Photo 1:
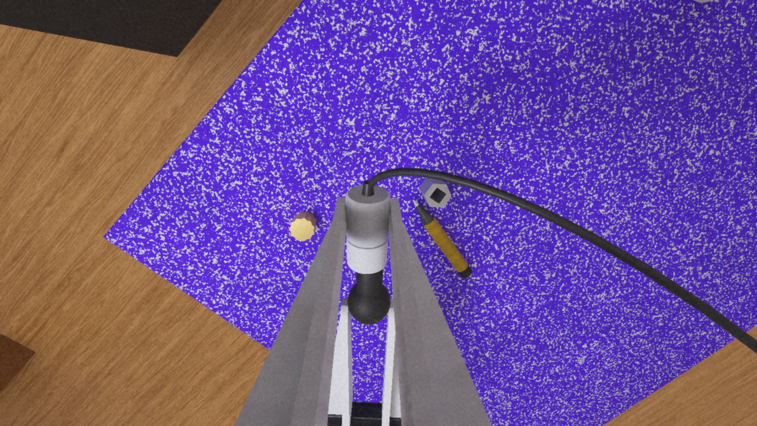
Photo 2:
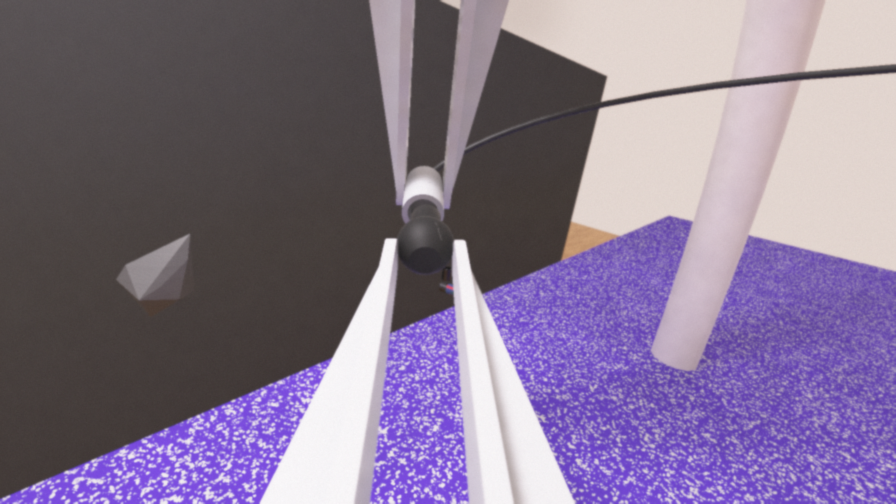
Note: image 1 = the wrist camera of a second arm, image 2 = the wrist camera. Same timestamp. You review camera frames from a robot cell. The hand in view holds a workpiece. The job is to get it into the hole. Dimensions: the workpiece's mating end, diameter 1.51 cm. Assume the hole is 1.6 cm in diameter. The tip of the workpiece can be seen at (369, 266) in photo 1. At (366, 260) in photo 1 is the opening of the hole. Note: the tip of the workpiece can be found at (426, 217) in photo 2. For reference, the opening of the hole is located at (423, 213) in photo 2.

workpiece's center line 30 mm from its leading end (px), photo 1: (368, 304)
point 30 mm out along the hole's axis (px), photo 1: (366, 299)
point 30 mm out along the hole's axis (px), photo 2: (421, 243)
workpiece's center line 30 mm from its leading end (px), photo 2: (425, 248)
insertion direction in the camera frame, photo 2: [-0.04, -0.53, 0.85]
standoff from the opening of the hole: 4 mm
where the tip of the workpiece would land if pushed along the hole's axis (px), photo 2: (426, 213)
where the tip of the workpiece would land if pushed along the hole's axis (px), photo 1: (369, 260)
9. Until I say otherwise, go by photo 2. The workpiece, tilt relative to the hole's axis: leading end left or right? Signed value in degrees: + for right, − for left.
0
